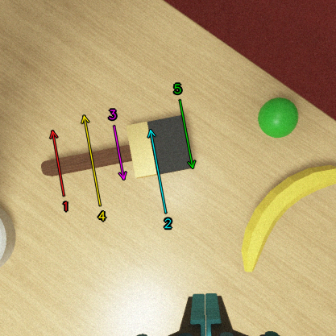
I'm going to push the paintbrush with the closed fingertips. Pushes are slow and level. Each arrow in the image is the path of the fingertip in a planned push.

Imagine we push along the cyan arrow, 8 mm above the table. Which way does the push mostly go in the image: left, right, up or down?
up

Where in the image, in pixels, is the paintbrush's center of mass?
(135, 151)

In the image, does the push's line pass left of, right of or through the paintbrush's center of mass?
Right of it

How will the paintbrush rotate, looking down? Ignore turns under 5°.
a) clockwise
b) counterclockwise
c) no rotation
b
